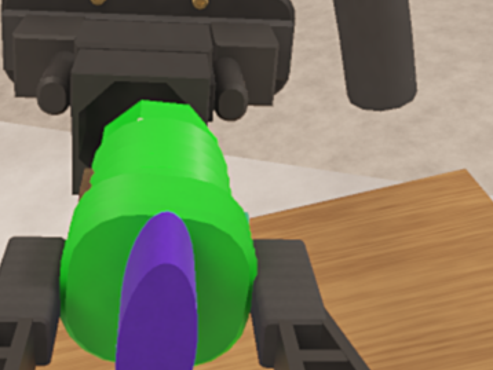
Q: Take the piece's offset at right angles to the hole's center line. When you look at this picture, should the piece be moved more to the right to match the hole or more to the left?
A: left

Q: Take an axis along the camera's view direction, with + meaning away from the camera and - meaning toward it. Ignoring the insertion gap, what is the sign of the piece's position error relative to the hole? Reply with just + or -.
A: -

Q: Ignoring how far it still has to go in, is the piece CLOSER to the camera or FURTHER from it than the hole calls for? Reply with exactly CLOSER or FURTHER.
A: CLOSER
